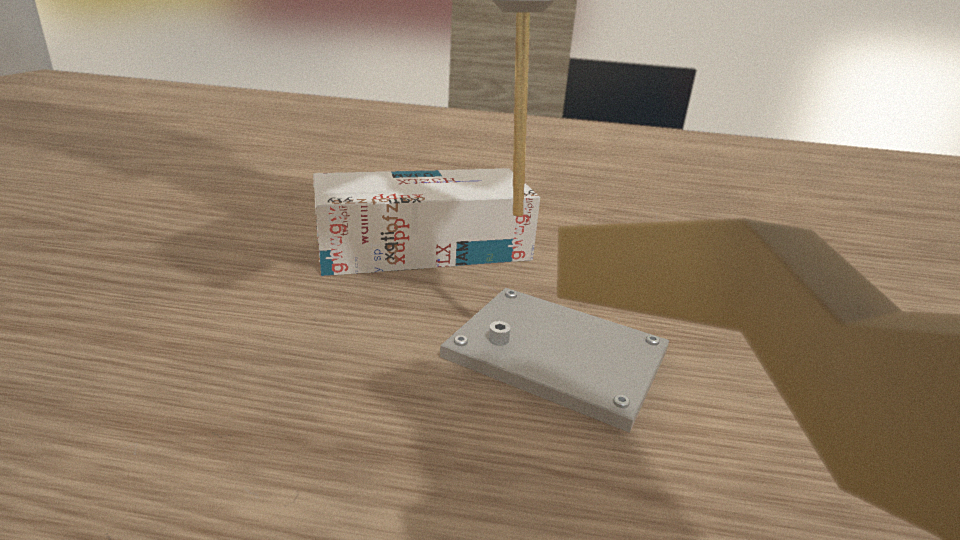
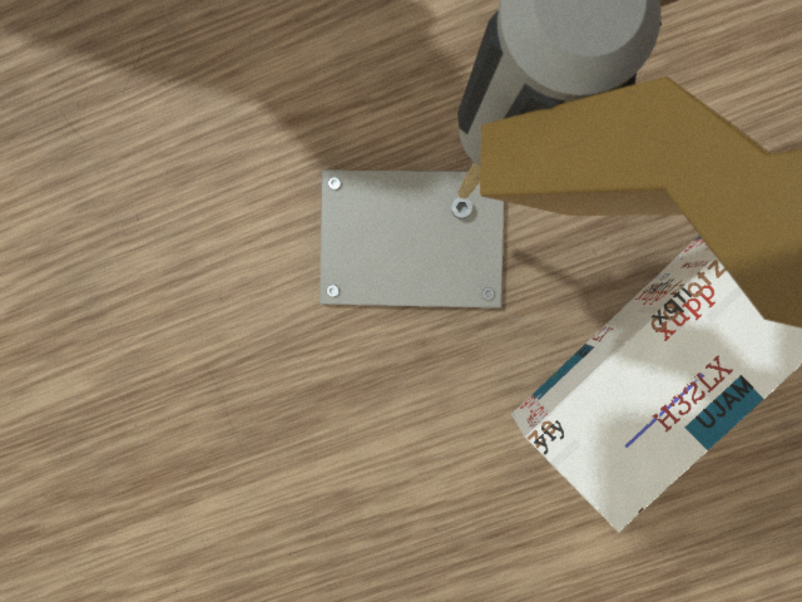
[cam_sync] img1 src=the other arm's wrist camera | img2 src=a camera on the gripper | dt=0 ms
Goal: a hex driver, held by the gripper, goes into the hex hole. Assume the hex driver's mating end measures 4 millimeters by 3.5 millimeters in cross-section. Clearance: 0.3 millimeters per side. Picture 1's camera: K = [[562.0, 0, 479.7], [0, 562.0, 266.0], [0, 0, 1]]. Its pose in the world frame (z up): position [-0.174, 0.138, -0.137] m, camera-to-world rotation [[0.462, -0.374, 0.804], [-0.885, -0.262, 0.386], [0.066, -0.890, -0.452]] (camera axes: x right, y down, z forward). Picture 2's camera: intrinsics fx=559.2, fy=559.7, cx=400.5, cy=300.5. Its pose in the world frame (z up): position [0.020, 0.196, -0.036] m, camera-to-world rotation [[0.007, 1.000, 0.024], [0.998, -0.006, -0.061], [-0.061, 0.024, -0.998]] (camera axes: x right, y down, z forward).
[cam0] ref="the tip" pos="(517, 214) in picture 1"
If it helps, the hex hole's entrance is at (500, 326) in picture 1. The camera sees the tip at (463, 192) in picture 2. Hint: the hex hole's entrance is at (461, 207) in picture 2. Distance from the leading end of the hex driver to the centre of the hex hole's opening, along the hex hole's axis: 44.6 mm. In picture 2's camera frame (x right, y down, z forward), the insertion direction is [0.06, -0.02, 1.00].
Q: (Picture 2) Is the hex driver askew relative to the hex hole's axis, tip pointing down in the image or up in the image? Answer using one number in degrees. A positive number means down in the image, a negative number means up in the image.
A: 1
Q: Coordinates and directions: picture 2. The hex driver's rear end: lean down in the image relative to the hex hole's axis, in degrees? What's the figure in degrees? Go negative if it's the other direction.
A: -1
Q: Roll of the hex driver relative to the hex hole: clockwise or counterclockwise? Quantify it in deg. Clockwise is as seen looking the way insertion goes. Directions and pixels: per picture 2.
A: Unclear from this view: somewhere between 16° clockwise and 12° counterclockwise. I'd look again from closer, or from another side.
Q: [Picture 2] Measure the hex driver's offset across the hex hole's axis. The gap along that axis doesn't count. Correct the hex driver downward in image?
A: No
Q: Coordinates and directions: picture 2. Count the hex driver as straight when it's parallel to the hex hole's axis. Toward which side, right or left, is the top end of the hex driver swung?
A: right
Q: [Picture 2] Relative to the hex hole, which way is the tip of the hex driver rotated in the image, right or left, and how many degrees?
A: Left, 4 degrees
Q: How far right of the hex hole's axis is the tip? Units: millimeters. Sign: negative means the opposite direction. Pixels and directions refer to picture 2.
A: -1.6
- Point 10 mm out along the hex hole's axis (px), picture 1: (502, 303)
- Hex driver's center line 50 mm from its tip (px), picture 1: (521, 57)
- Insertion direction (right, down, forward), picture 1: [-0.07, 0.89, 0.45]
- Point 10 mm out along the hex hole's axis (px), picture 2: (463, 203)
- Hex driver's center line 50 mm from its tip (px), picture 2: (492, 149)
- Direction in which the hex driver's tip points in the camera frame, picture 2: [-0.01, -0.01, 1.00]
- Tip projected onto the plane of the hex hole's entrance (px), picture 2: (457, 212)
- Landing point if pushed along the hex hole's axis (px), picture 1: (506, 325)
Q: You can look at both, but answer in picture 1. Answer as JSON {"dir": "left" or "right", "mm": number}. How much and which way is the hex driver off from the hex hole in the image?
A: {"dir": "right", "mm": 2.2}
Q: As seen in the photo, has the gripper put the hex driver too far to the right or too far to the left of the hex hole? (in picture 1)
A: It has put it too far to the right.
